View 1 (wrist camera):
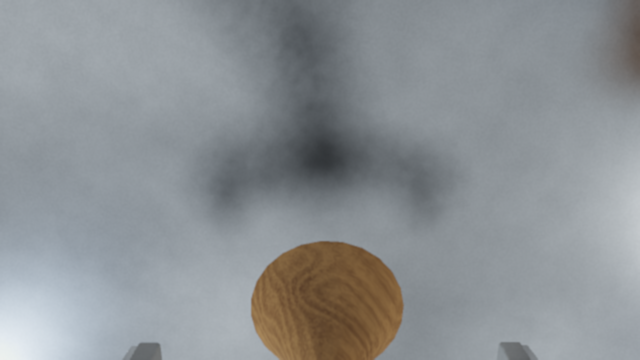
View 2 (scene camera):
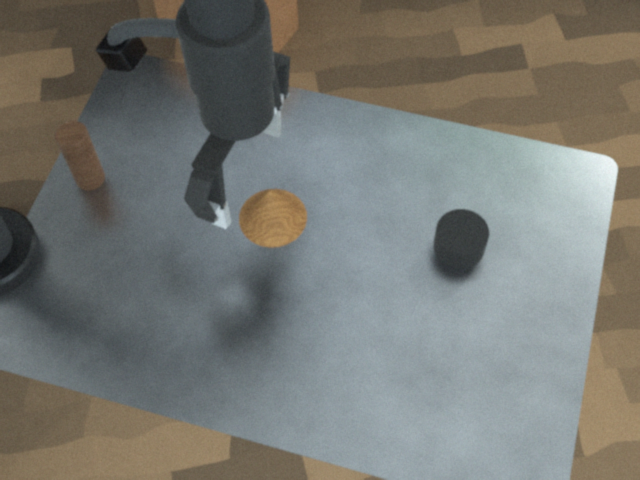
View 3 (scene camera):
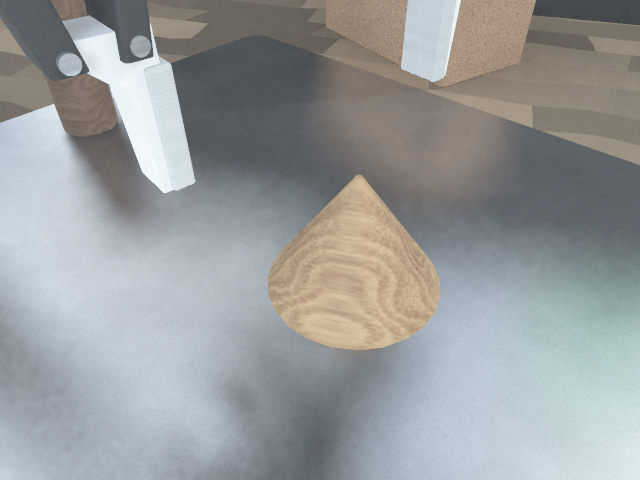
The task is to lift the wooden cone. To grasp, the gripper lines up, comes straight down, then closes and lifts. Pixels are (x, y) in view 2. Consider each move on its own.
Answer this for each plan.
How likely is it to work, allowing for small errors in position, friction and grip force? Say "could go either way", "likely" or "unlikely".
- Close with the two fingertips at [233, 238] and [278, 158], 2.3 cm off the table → unlikely
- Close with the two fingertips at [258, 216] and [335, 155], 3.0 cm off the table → could go either way
